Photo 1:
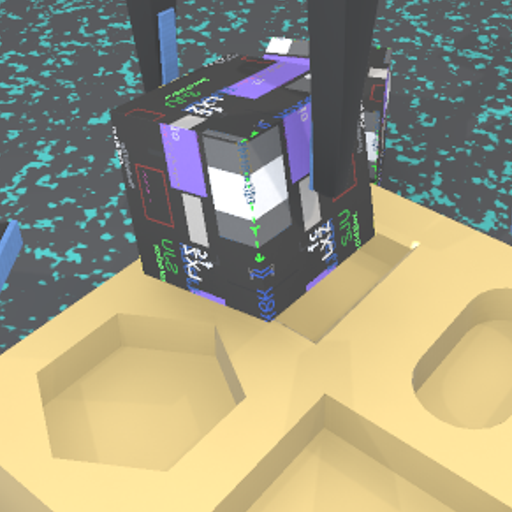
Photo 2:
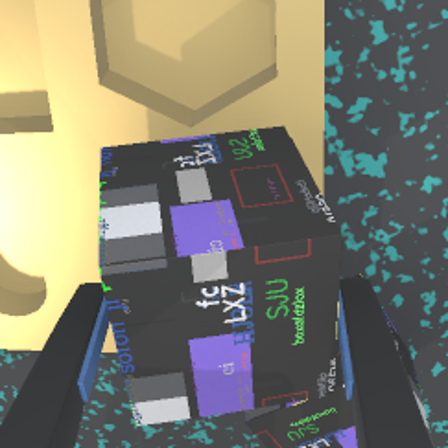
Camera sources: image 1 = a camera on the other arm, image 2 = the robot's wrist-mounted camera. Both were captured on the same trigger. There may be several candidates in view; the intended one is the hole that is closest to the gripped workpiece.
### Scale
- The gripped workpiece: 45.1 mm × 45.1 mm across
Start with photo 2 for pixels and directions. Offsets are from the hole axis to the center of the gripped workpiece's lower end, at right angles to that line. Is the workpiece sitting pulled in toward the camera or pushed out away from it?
Pulled in toward the camera, 15.2 mm.
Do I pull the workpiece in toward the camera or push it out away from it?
Push it out away from the camera, 15.2 mm.
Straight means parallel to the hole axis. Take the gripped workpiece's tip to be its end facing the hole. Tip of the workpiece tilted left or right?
Left
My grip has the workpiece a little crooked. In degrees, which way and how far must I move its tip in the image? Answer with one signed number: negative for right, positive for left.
-12°
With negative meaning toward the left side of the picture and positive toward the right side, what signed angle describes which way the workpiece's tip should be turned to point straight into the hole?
+12°
